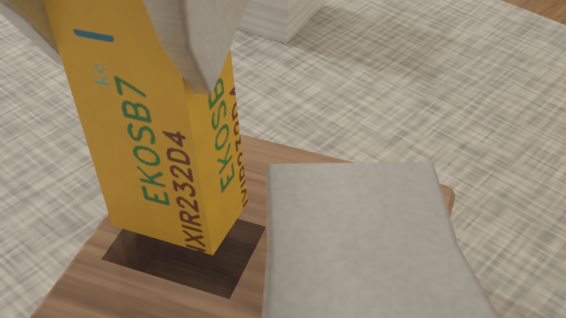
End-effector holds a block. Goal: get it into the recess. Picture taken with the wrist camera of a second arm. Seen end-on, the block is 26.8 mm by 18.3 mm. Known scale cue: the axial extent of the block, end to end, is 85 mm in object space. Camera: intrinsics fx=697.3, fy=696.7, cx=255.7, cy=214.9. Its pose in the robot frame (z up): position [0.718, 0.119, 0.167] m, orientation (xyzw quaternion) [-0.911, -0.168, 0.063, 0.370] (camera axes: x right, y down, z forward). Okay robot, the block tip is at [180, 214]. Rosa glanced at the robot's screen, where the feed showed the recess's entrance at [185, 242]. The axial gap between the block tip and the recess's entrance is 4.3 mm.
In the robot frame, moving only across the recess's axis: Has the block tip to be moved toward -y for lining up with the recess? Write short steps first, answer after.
Move to the right ≈ 0.5 mm, along [0.88, 0.48, 0.00]
Move away from the viewer ≈ -5.2 mm, along [-0.48, 0.88, 0.00]
y: 0.5 × 0.48 + -5.2 × 0.88 = -4.3 mm
Answer: yes

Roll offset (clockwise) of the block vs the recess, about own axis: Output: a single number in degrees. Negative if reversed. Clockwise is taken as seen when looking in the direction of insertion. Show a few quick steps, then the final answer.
Across its bottom, its midline runs from [132, 201] to [231, 228]
Matched to the recess, that would run from [131, 203] to [232, 226]
So it's rolled about 4° clockwise
Answer: +4

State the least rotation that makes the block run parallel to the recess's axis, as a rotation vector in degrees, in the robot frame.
[0, 5, 0]

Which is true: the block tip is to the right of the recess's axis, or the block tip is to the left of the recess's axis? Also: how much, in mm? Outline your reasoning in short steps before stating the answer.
Bottom at [180, 214], recess at [185, 242]
Gap along the axis ≈ 4.3 mm
Pushed straight in, it lands at [181, 226]
Its miss has a component of 2.2 px to the left
Scale that way ≈ 4.21 px/mm
Offset = 2.2 / 4.21 = 0.5 mm
Answer: 0.5 mm left

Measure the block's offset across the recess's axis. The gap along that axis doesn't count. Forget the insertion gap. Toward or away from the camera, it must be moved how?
Toward the camera

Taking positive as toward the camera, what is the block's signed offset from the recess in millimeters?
-5.2 mm

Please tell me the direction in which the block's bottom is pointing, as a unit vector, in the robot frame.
[0.09, 0.00, -1.00]

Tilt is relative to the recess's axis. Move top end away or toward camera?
toward

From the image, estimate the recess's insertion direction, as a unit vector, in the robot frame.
[0.00, 0.00, -1.00]

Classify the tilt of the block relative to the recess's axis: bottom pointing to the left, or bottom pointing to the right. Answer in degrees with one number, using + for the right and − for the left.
+4

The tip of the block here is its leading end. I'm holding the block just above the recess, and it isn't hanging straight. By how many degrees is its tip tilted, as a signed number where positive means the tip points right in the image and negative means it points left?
4°

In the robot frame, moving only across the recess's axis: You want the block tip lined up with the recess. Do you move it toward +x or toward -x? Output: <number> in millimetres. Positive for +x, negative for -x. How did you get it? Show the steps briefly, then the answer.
Move to the right ≈ 0.5 mm, along [0.88, 0.48, 0.00]
Move away from the viewer ≈ -5.2 mm, along [-0.48, 0.88, 0.00]
x: 0.5 × 0.88 + -5.2 × -0.48 = 2.9 mm
Answer: +2.9

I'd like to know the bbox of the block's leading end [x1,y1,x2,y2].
[112, 178, 247, 256]

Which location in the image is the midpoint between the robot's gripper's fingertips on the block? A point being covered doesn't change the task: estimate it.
[151, 27]

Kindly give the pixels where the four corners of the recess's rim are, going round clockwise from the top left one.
[147, 193], [266, 226], [229, 299], [101, 259]

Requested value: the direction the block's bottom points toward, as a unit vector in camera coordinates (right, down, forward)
[0.07, 0.72, 0.69]

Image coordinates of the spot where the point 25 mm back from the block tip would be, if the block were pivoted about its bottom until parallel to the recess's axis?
[172, 132]

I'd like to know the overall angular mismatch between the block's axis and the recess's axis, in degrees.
5
